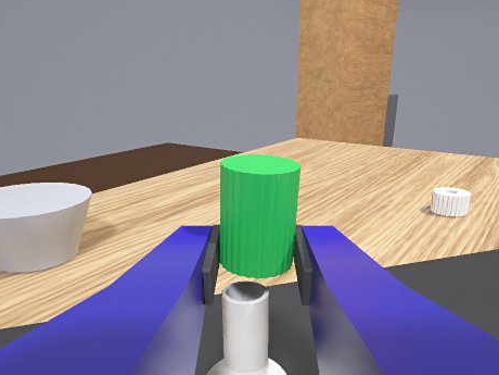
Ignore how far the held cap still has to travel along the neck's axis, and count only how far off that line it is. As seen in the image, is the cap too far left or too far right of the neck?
Too far right
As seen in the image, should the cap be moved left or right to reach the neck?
Left
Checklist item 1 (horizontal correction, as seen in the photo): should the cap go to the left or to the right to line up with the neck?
Left
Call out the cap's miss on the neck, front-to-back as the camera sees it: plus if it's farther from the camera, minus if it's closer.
+2 mm
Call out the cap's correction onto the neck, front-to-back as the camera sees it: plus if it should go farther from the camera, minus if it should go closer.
-2 mm
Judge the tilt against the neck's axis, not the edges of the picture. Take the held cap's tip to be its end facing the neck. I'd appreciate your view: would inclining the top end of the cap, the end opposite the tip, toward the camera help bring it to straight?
No
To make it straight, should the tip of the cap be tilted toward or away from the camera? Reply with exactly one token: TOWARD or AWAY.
TOWARD
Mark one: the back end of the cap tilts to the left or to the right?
right
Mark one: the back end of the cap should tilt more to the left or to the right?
left
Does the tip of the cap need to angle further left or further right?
Further right
